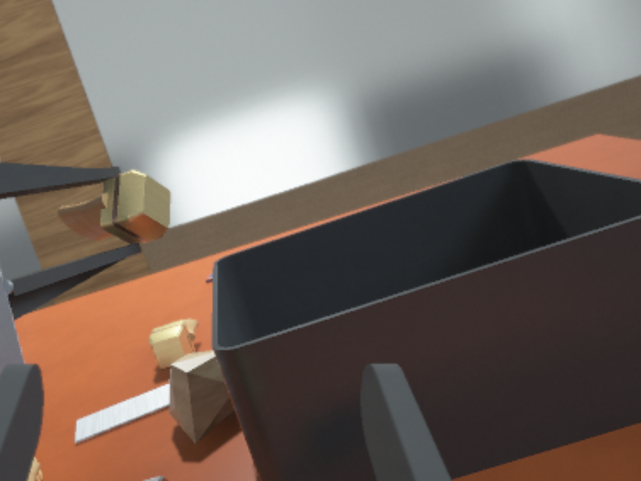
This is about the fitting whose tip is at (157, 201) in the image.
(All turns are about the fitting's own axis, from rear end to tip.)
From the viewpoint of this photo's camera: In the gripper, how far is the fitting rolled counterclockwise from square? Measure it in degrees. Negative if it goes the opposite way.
-30

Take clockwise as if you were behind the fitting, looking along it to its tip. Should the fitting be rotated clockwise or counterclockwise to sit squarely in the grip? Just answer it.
clockwise

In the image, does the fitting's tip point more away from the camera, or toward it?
toward
